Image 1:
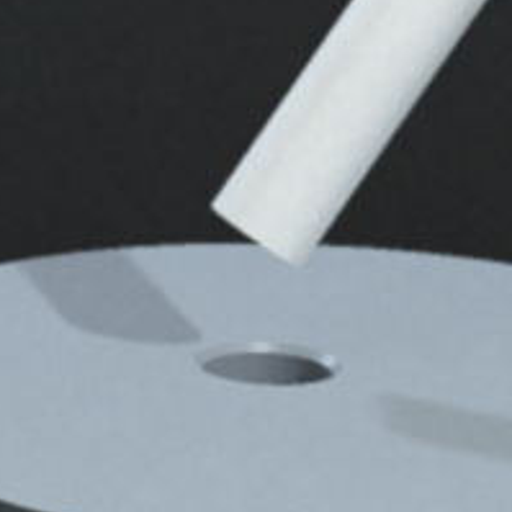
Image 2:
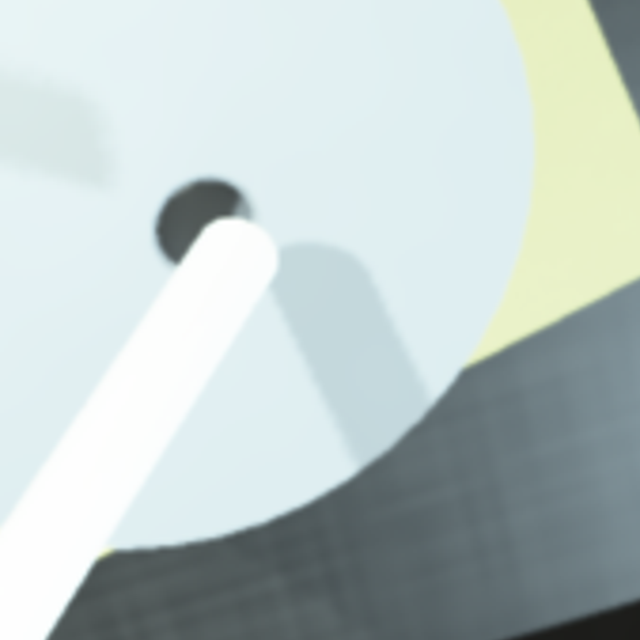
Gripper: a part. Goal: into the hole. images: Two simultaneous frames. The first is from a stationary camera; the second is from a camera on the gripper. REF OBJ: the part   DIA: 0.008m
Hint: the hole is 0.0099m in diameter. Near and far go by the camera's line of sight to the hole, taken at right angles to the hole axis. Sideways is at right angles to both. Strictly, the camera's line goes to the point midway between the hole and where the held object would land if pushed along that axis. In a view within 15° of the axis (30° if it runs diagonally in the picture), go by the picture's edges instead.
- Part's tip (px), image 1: (256, 236)
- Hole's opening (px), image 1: (268, 363)
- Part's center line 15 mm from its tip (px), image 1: (372, 68)
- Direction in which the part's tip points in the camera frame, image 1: [-0.57, 0.81, 0.14]
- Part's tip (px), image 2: (237, 254)
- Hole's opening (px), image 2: (205, 227)
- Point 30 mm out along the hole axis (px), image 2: (264, 330)
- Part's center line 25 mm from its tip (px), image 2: (142, 399)
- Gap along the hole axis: 9.7 mm
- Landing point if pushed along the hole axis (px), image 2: (218, 224)
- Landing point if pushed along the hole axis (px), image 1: (249, 362)
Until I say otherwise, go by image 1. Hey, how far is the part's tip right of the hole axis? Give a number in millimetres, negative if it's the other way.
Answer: -1.4
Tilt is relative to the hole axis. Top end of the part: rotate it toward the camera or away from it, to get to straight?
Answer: Toward
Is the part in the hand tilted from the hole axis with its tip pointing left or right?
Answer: Left
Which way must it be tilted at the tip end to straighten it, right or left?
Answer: right
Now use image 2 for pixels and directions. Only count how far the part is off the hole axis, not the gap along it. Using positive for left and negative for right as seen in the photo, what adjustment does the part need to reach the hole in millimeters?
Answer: +1.3 mm
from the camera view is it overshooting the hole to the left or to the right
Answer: to the right
